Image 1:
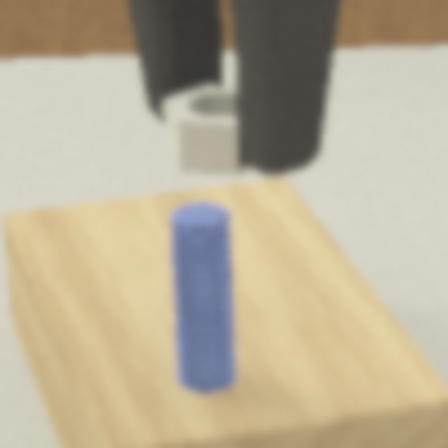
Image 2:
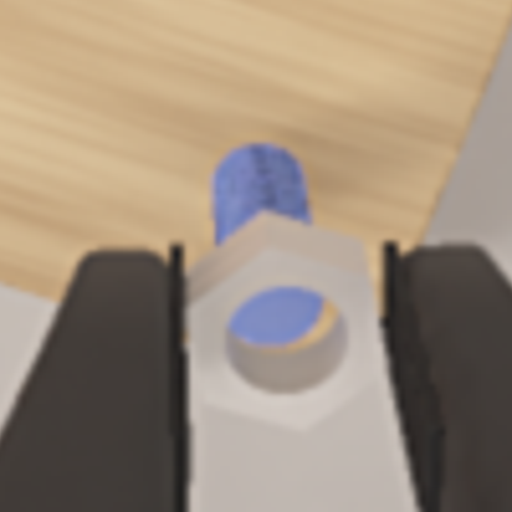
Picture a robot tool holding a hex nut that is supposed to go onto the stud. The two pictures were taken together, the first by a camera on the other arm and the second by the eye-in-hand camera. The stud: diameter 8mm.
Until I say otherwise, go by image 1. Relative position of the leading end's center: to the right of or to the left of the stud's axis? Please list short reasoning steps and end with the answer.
Leading end at (222, 155), stud at (200, 213)
Gap along the axis ≈ 7.0 mm
Pushed straight on, it lands at (224, 207)
Its miss has a component of 24.8 px to the right
Scale that way ≈ 7.91 px/mm
Offset = 24.8 / 7.91 = 3.1 mm
Answer: Right
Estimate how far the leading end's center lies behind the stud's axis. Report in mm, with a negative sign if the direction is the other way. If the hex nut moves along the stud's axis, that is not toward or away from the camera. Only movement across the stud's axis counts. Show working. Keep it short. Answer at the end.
Image 1: leading end at (222, 155), stud at (200, 213)
Image 2: leading end at (281, 300), stud at (271, 302)
Let g be the gap along the axis, d the offset away from image 1's camera, and s the offset to the right in image 1
s ≈ 3.1 mm
In image 1 it looks 7.1 mm out along the axis: 0.92 g + 0.39 d = 7.1
In image 2 it looks 0.7 mm across the axis (right is positive): -0.77 d + 0.64 s = 0.7
Solving: g = 7.0 mm, d = 1.7 mm
Answer: 1.7
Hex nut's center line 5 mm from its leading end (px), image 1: (221, 118)
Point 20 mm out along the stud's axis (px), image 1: (194, 63)
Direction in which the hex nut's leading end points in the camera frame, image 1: [0.00, 0.90, 0.44]
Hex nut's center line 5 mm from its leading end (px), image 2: (285, 329)
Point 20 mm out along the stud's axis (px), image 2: (286, 427)
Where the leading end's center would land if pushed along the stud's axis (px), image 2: (276, 260)
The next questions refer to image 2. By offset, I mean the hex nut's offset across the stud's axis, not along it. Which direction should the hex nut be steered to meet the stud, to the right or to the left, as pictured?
It should be steered to the left.
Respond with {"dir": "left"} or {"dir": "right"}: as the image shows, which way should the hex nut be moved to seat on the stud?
{"dir": "left"}
